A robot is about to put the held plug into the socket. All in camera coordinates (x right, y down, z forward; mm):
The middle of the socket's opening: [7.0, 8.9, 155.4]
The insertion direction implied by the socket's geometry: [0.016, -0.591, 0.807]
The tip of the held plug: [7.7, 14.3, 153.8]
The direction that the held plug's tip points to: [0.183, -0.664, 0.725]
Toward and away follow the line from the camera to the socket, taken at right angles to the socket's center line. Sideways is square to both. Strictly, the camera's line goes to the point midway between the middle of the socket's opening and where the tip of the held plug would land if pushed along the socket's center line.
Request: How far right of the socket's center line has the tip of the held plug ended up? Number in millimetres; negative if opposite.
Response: 0.5
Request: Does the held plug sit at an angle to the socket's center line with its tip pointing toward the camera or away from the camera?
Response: Toward
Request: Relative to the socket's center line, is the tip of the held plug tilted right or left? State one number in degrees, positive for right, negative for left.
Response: 10
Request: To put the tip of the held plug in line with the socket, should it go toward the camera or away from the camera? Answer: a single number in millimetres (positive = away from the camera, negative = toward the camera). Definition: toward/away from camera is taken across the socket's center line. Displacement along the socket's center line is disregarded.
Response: -3.4
